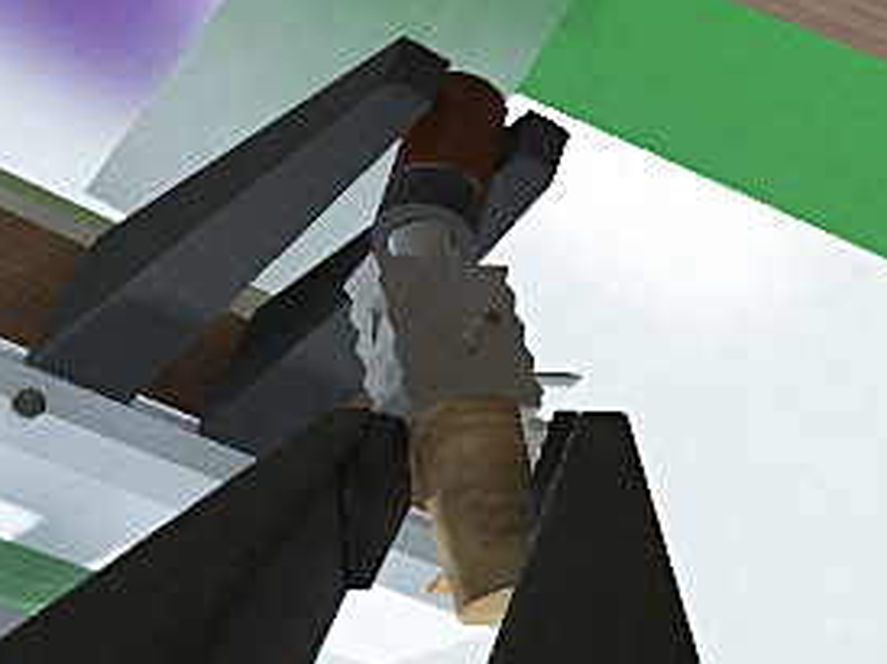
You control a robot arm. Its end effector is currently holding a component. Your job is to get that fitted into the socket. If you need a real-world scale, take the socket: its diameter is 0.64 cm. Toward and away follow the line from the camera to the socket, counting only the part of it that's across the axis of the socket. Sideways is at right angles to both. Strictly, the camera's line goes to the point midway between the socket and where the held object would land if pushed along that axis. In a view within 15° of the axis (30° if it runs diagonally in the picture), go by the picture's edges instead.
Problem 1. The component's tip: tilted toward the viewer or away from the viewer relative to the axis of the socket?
Toward
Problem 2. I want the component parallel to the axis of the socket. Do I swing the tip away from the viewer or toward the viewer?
Away
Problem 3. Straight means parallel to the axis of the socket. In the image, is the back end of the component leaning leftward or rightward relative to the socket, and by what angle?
Rightward, 23°
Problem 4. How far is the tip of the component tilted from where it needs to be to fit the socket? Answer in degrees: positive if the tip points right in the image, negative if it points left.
-23°
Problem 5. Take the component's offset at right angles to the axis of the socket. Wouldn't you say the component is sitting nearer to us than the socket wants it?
Yes
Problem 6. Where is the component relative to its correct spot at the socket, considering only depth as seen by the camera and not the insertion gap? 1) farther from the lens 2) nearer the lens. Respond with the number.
2
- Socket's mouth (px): (423, 241)
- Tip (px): (418, 236)
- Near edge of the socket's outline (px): (429, 220)
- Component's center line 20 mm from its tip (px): (461, 411)
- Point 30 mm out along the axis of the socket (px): (359, 471)
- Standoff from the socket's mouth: 5.0 mm
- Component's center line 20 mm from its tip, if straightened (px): (374, 388)
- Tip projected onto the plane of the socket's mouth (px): (427, 203)
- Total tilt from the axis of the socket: 25 degrees
